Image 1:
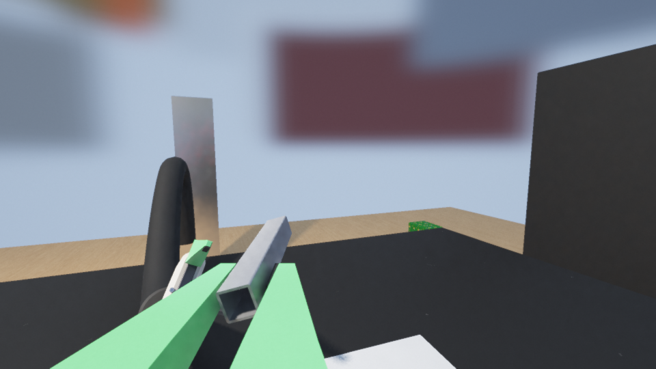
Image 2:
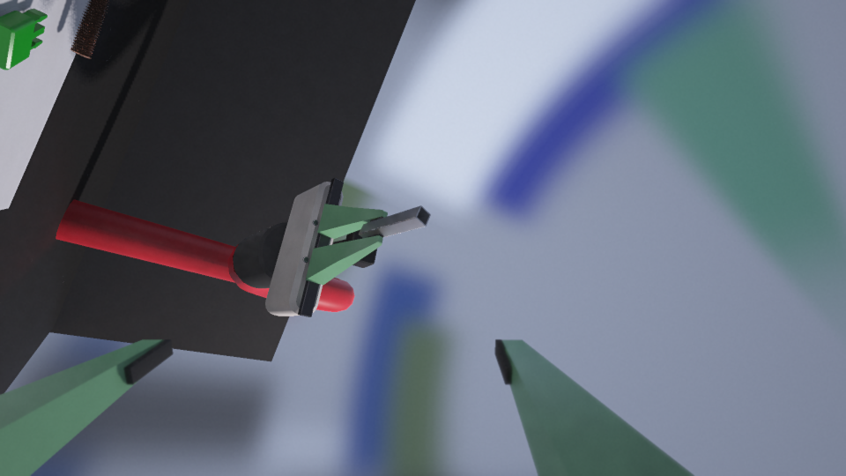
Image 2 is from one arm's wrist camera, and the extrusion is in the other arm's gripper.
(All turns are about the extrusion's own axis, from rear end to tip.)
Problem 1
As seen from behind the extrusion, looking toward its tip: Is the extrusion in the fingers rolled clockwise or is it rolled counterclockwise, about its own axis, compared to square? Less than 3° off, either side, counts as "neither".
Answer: counterclockwise
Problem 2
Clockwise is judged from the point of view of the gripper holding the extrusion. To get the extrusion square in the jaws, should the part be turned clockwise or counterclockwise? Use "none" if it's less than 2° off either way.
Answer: clockwise
